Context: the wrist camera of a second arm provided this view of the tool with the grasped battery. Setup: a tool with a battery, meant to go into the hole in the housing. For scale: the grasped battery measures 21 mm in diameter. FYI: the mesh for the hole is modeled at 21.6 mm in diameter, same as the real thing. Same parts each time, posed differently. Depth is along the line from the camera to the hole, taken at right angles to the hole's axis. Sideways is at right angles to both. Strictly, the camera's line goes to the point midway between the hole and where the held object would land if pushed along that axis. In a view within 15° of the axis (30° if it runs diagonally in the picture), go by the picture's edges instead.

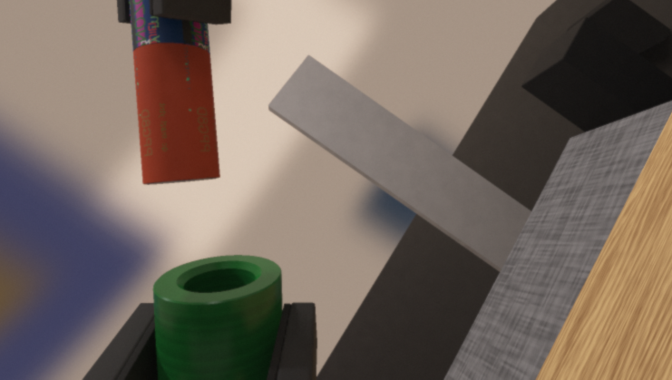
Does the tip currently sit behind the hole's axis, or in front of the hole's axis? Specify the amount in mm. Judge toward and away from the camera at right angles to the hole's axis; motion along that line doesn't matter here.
in front, 2.4 mm

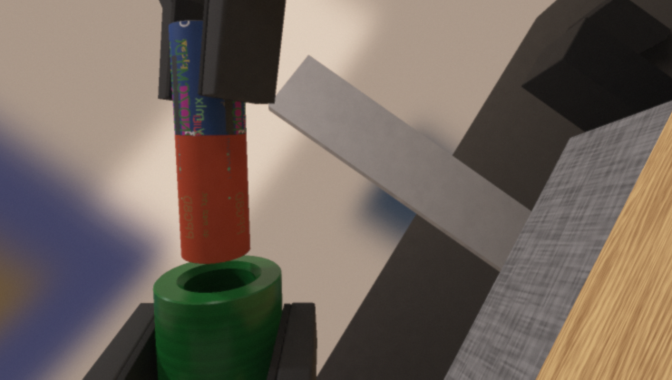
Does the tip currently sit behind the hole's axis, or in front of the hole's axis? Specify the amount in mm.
behind, 2.6 mm

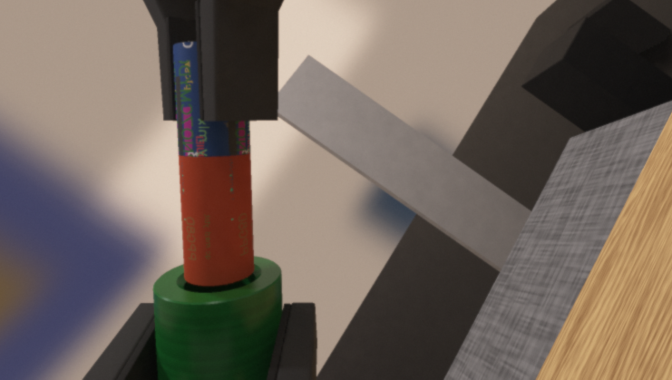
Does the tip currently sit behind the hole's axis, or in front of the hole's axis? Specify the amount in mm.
0.0 mm

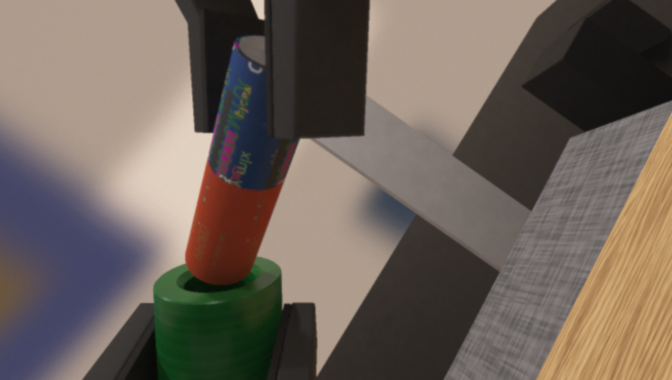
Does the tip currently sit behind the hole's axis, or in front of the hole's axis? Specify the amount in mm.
in front, 0.1 mm

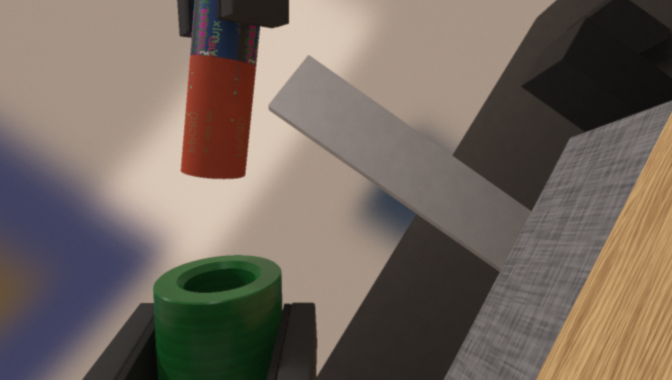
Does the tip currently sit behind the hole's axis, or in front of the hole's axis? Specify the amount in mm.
behind, 14.1 mm

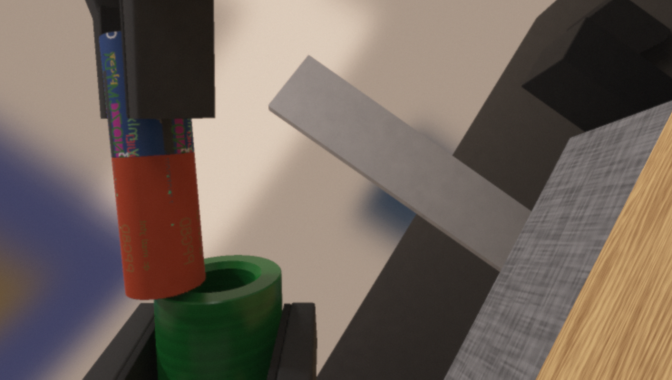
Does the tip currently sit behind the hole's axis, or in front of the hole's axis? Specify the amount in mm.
in front, 5.7 mm

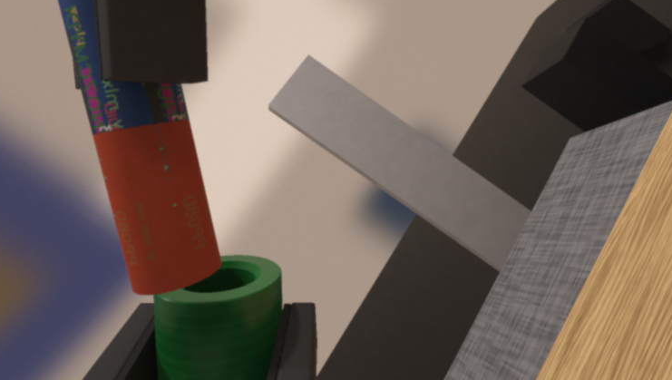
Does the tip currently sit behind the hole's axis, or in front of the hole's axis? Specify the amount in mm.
in front, 22.5 mm

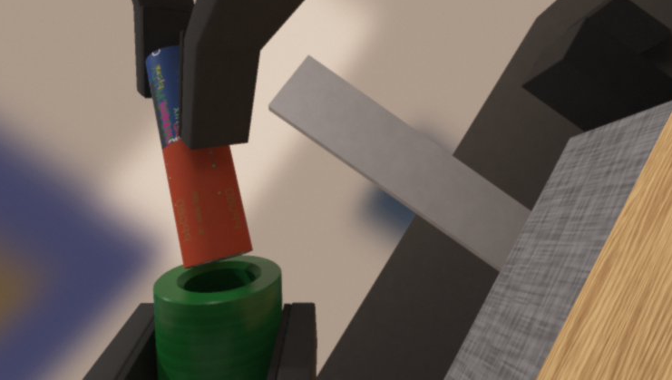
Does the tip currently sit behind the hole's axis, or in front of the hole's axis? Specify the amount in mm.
in front, 0.2 mm
